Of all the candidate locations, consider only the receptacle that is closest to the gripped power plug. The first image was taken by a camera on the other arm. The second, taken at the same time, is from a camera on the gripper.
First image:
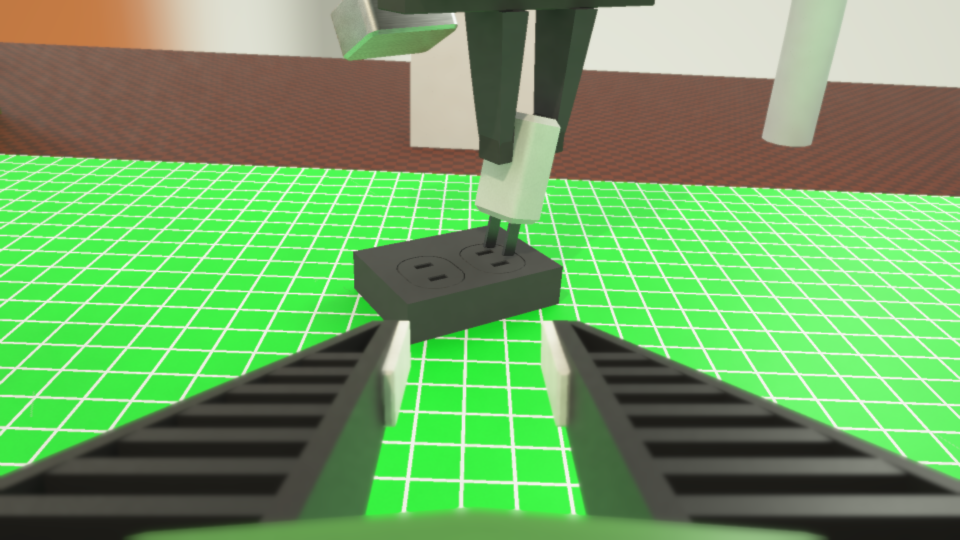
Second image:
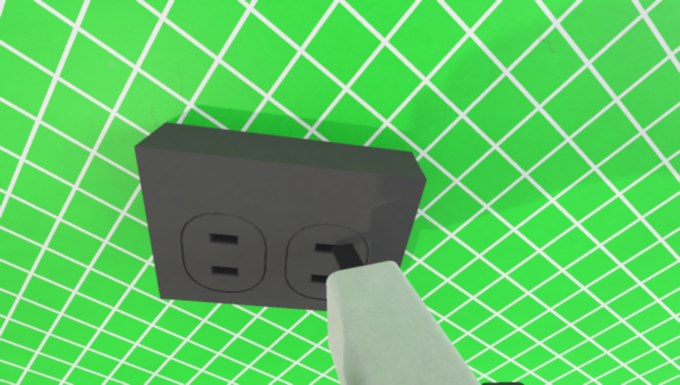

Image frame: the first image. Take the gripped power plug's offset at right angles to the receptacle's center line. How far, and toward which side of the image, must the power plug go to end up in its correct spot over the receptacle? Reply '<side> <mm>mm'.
left 2mm

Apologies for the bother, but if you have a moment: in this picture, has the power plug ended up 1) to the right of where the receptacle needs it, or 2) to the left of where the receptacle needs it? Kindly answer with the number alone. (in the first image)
1

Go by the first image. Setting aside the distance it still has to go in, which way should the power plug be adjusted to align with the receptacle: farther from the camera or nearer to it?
Nearer

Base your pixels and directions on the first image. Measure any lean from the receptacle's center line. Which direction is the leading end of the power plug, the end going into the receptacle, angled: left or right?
left

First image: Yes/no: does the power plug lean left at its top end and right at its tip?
no

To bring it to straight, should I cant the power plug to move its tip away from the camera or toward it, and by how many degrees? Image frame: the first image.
Tip away from the camera, 12.8°
